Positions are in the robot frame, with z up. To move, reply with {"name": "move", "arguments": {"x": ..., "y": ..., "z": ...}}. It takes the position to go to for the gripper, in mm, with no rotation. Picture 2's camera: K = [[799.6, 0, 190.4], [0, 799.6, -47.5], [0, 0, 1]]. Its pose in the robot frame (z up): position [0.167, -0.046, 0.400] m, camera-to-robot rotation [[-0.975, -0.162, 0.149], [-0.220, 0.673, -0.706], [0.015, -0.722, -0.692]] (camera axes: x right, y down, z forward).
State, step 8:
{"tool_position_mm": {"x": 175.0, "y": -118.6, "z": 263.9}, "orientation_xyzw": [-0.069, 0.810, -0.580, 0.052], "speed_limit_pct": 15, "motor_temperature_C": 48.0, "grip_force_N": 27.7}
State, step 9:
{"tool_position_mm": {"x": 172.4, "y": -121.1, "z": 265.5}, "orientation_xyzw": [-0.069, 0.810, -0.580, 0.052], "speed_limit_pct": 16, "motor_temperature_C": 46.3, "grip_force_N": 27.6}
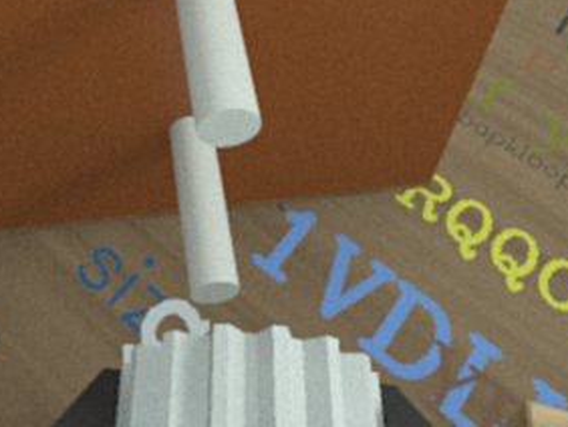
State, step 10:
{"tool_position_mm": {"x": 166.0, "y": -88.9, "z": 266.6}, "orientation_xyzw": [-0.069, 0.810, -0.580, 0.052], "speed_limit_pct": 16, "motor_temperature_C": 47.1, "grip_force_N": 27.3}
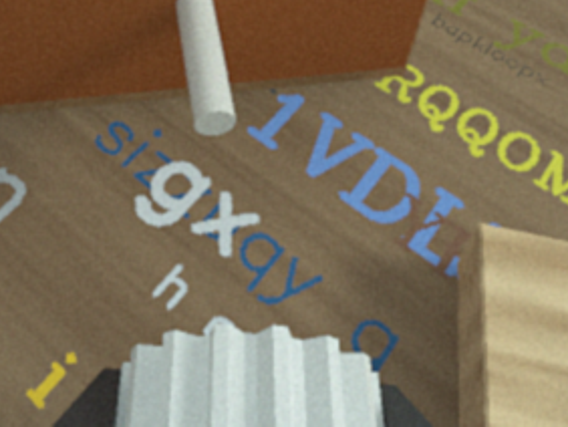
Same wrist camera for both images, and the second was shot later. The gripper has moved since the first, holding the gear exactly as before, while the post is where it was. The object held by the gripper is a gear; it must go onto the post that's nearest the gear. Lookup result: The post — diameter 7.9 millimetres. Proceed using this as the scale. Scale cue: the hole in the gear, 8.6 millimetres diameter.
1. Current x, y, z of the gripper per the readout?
{"x": 166.0, "y": -88.9, "z": 266.6}

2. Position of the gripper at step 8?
{"x": 175.0, "y": -118.6, "z": 263.9}

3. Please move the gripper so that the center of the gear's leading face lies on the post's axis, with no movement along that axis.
{"name": "move", "arguments": {"x": 164.7, "y": -89.4, "z": 268.7}}
